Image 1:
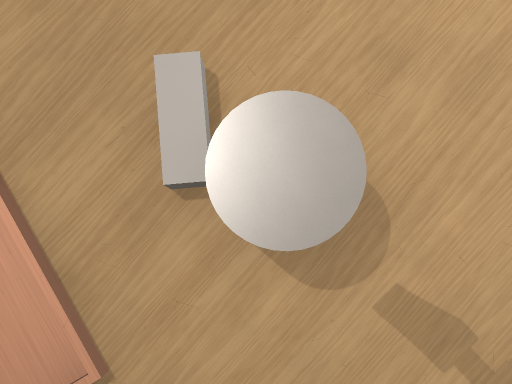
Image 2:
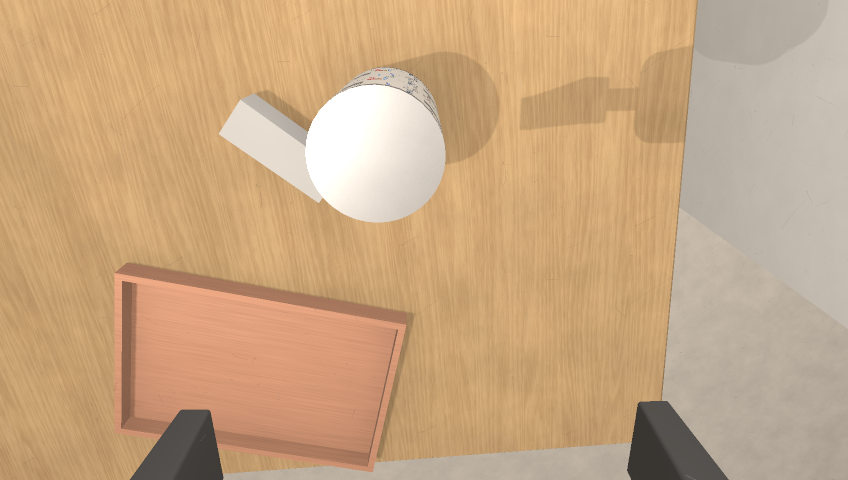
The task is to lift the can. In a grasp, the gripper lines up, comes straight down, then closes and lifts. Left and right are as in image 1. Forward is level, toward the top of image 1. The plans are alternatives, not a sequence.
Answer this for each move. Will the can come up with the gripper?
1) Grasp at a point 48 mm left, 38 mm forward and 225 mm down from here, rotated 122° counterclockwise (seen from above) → No.
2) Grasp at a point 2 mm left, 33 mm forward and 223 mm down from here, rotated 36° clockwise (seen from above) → Yes.
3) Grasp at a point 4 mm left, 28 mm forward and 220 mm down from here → Yes.
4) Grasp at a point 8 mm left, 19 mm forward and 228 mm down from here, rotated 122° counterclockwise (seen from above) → No.
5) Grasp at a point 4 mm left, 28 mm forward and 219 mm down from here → Yes.
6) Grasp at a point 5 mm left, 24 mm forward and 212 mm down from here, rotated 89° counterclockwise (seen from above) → Yes.
